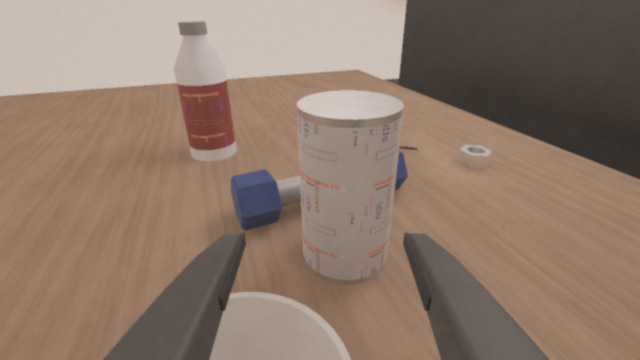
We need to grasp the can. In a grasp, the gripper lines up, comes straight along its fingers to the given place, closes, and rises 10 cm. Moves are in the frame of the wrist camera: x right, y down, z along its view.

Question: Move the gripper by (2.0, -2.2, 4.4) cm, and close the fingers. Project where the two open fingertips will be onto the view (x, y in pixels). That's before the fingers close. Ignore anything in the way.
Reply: (297, 186) and (418, 185)

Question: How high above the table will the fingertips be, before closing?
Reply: 8.5 cm

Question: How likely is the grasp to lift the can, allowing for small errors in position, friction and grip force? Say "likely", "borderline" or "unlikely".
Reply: unlikely

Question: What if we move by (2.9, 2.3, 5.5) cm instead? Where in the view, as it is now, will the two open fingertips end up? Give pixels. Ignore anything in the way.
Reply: (314, 259) and (428, 259)

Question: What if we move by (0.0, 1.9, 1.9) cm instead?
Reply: (254, 269) and (393, 269)

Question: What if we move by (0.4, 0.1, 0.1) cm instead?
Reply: (254, 239) and (411, 239)

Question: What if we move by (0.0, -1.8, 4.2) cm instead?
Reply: (262, 193) and (384, 193)
